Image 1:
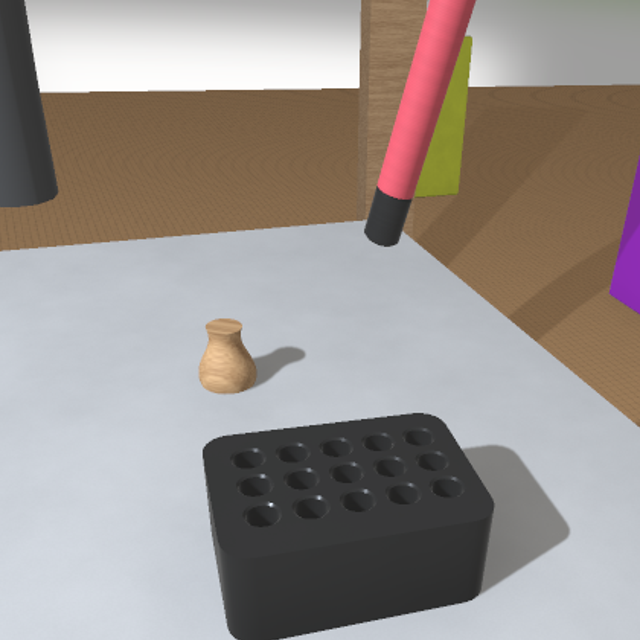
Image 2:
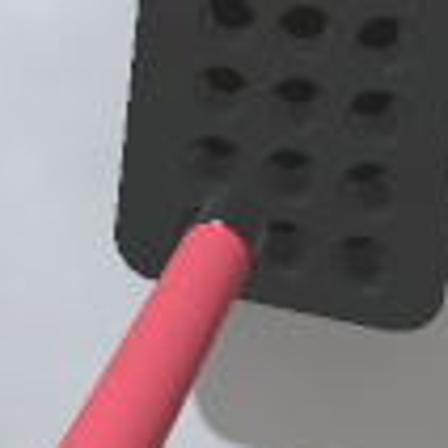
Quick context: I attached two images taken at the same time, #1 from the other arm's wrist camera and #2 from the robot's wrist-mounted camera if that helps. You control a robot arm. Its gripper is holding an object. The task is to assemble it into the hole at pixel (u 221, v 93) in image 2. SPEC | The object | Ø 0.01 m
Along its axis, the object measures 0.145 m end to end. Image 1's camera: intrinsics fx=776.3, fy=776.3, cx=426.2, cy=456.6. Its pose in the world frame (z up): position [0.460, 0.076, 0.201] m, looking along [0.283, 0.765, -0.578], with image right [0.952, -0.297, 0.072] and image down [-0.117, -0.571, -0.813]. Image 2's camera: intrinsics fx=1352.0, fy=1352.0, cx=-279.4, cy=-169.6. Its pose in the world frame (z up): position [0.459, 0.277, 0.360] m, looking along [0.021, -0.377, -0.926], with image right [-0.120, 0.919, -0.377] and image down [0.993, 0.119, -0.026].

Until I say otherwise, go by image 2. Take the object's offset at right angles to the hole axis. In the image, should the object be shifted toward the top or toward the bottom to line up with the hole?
Toward the top

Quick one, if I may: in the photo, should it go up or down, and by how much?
Up, 6.4 mm

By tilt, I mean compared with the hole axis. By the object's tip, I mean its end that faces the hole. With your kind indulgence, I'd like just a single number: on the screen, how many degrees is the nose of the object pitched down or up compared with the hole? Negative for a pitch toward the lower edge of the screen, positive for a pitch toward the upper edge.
+10°

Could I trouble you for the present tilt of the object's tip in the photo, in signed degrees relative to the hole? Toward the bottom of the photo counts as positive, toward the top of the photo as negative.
-10°

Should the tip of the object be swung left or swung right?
It should be swung left.
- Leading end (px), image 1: (380, 239)
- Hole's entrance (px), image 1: (358, 499)
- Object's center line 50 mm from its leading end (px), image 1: (438, 49)
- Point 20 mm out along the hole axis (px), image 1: (359, 450)
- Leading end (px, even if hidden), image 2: (235, 217)
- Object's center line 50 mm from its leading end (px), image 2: (153, 369)
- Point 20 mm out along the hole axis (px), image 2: (218, 107)
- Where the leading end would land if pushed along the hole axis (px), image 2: (245, 123)
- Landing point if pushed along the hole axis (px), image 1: (370, 487)

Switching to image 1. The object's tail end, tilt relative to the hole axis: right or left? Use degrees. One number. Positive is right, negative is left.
14
